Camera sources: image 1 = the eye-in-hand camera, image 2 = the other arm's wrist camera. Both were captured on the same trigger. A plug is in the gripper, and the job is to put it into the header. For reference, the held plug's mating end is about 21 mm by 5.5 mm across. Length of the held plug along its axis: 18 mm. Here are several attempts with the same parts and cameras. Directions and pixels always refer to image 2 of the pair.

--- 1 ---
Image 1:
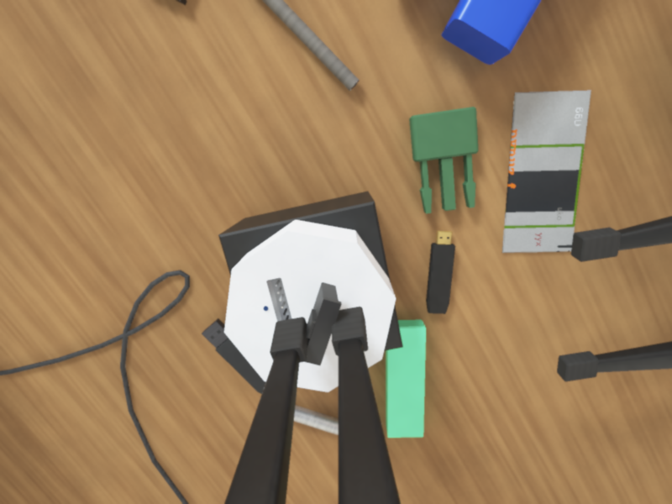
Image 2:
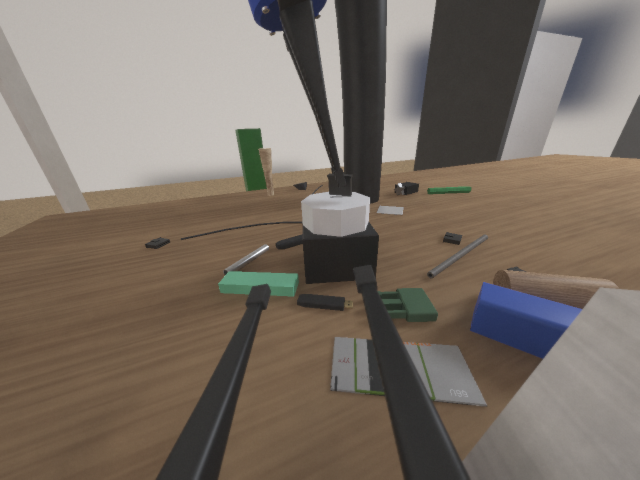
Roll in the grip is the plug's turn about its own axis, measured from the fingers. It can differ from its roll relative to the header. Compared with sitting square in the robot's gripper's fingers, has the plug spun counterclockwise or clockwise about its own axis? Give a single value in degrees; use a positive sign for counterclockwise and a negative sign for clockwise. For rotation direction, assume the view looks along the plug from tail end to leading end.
-30
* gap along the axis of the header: 5.9 mm

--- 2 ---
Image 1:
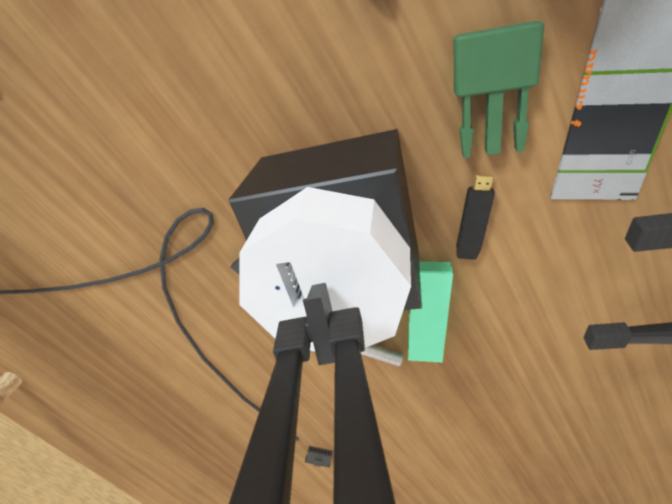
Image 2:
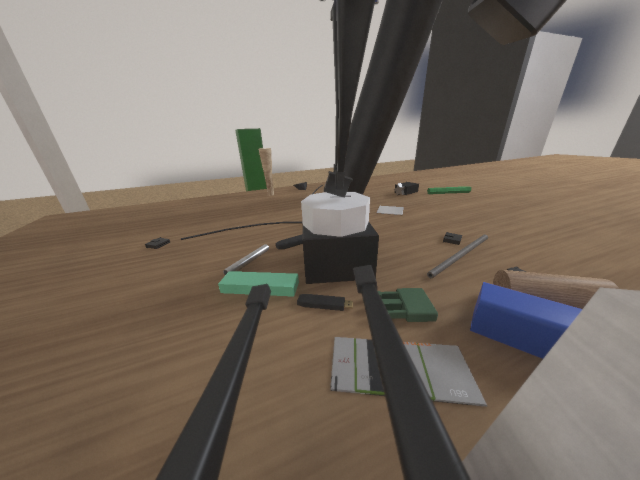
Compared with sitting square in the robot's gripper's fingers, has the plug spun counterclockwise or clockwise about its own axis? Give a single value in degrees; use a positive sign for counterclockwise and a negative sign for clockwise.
0
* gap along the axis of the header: 6.1 mm

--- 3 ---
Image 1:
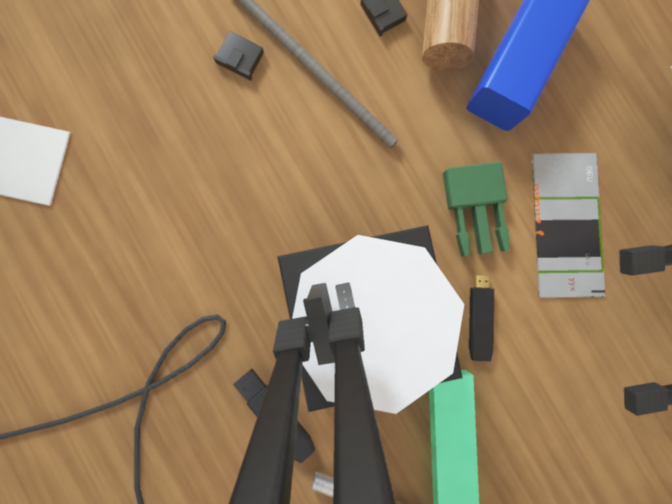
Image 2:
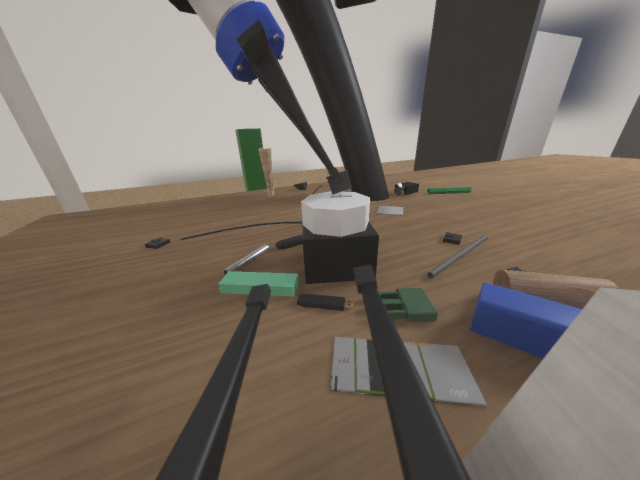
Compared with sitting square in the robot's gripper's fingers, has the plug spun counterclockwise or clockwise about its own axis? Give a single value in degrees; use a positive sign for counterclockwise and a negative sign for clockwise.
0
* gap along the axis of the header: 3.2 mm

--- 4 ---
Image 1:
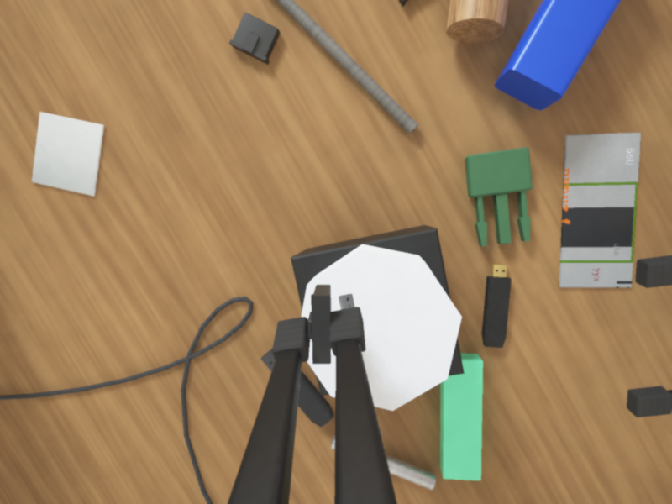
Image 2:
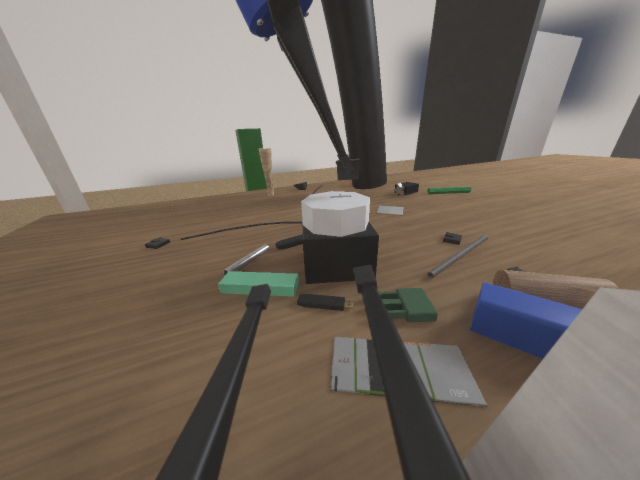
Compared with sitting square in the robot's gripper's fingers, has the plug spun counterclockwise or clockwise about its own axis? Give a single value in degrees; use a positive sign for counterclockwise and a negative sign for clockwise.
-11
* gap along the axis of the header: 15.4 mm

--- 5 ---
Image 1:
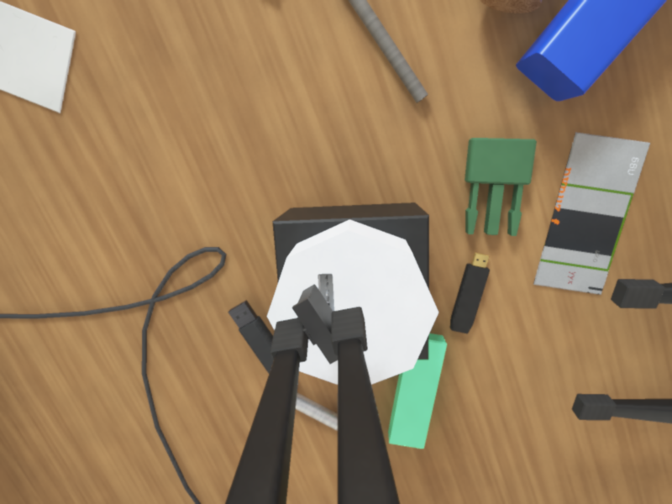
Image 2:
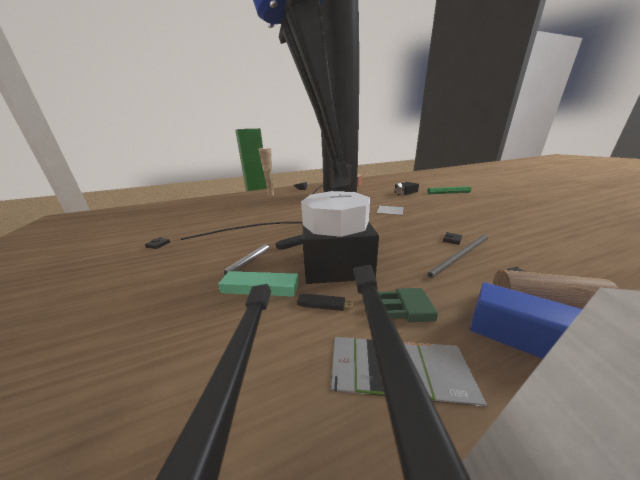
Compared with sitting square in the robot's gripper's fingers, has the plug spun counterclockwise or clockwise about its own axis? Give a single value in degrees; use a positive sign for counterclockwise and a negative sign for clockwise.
+20
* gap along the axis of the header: 10.9 mm

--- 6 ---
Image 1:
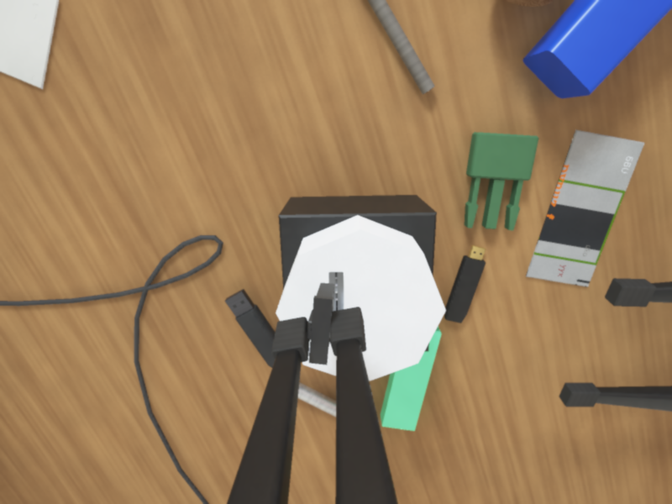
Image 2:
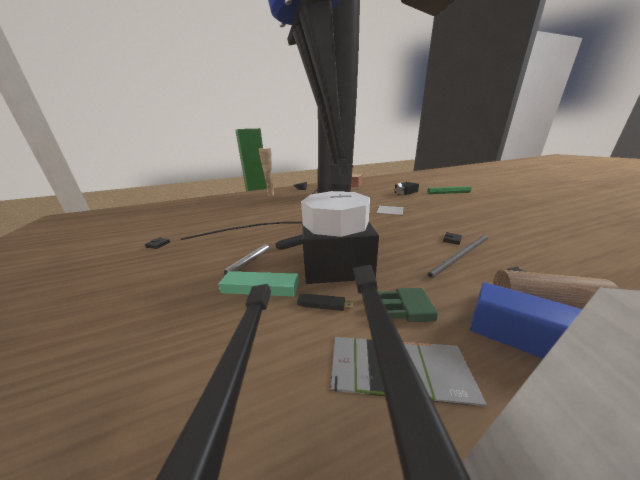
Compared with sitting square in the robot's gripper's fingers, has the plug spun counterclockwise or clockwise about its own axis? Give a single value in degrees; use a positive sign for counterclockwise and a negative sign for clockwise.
-17
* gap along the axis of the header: 11.6 mm
